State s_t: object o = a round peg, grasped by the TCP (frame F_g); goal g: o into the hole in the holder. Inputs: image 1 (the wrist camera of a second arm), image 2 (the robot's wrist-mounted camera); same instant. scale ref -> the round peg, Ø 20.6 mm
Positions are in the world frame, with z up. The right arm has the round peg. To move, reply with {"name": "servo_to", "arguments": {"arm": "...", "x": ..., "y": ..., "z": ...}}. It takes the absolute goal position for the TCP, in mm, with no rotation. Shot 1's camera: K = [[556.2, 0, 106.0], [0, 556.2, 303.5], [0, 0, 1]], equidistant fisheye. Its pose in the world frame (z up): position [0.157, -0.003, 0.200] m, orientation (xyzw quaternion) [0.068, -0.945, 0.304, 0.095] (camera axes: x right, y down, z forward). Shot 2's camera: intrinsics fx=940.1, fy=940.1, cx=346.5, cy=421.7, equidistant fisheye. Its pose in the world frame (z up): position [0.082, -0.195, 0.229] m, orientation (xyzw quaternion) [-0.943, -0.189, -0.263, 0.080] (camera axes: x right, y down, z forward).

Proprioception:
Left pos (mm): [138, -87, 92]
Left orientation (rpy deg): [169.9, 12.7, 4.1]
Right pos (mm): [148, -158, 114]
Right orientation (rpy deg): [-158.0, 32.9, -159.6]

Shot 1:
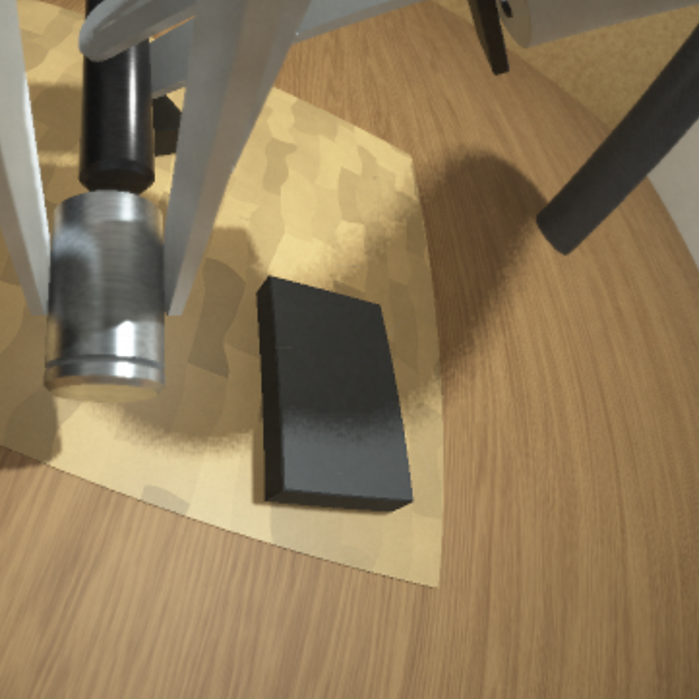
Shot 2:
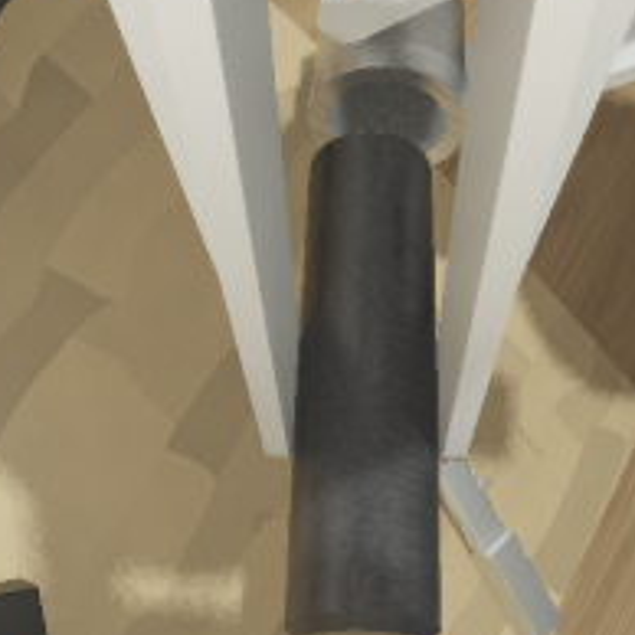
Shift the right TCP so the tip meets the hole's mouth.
{"name": "servo_to", "arguments": {"arm": "right", "x": 149, "y": -147, "z": 112}}
